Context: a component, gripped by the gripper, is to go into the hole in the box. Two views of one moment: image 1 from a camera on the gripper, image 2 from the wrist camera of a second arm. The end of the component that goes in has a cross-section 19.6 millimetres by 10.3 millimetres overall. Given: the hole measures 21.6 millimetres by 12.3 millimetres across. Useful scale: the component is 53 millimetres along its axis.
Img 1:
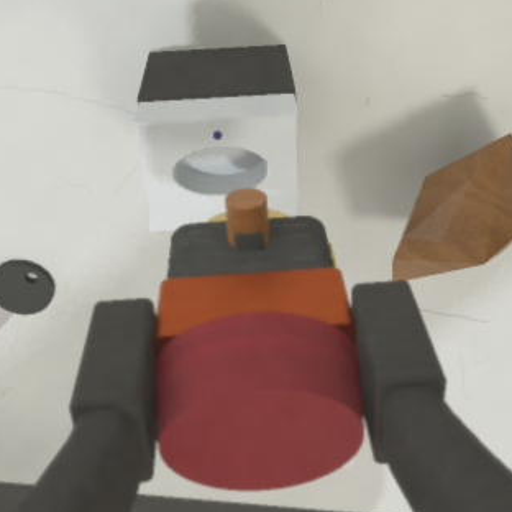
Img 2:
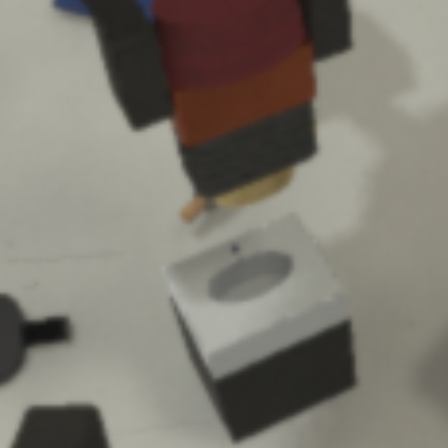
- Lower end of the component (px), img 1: (248, 230)
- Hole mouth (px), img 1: (220, 172)
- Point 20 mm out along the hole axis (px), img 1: (220, 219)
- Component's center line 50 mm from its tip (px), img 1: (260, 426)
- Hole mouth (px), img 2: (250, 276)
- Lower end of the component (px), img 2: (254, 186)
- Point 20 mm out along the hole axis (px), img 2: (239, 222)
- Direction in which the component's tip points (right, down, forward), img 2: [0.00, 0.61, 0.79]
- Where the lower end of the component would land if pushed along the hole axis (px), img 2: (268, 261)
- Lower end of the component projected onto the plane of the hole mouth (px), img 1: (244, 163)

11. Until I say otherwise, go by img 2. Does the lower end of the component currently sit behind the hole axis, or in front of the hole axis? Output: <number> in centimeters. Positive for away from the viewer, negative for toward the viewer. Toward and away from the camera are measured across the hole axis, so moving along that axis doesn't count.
+0.3

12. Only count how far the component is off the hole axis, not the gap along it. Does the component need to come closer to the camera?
Yes.

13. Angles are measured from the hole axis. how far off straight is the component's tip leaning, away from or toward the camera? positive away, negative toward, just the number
-2°

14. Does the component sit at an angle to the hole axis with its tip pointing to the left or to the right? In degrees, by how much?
0°

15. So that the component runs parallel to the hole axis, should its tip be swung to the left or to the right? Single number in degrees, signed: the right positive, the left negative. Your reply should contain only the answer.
0

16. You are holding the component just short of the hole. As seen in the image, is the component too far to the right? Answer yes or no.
Yes

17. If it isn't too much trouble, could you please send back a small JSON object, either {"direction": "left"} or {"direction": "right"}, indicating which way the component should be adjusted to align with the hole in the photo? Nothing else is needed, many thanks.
{"direction": "left"}

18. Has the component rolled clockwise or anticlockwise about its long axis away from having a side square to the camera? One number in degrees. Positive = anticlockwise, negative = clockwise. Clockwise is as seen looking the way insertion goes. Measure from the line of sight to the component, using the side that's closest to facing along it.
+16
